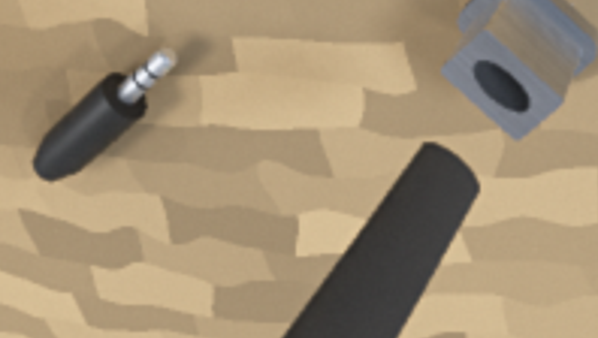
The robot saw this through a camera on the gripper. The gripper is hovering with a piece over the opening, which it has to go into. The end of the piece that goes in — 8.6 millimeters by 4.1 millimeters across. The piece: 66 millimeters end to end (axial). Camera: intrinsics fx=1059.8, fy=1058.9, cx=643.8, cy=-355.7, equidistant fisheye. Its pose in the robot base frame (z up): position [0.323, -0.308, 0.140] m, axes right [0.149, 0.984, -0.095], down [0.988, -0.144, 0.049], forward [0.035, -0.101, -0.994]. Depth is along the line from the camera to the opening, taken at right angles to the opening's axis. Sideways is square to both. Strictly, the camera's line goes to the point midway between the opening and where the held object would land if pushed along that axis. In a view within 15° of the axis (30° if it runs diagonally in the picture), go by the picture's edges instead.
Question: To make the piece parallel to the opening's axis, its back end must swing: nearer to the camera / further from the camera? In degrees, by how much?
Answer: 1.0° further
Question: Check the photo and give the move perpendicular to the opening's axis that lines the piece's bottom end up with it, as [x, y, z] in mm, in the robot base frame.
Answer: [-1.7, 2.2, 0.0]
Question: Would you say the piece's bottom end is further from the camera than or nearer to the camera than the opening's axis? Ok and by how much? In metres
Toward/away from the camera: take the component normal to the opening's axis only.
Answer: 0.003 m further
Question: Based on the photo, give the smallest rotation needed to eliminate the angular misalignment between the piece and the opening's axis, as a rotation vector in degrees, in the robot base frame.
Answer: [-1, 2, 0]
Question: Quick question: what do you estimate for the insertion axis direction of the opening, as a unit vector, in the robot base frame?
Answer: [0.00, 0.00, -1.00]
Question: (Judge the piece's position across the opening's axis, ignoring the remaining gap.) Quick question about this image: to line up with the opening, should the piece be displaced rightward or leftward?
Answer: It should be displaced rightward.
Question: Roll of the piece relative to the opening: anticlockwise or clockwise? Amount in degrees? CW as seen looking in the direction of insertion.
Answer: 0.8° anticlockwise
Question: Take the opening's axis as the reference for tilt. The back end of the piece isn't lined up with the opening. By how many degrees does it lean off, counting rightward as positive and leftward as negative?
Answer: -2.3°
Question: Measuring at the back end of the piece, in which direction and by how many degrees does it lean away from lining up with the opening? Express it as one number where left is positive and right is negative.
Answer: +2.3°
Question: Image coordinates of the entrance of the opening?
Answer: [501, 86]
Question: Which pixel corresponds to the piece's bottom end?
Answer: [451, 166]
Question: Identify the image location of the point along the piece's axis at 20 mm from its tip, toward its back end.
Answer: [393, 258]
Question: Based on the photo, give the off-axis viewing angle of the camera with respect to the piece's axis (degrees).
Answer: 34.0
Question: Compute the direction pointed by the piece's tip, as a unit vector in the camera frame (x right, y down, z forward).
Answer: [0.12, -0.02, 0.99]
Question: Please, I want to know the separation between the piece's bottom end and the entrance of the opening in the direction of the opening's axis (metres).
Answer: 0.018
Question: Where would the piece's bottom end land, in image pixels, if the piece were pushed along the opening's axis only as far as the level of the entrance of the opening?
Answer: [487, 99]
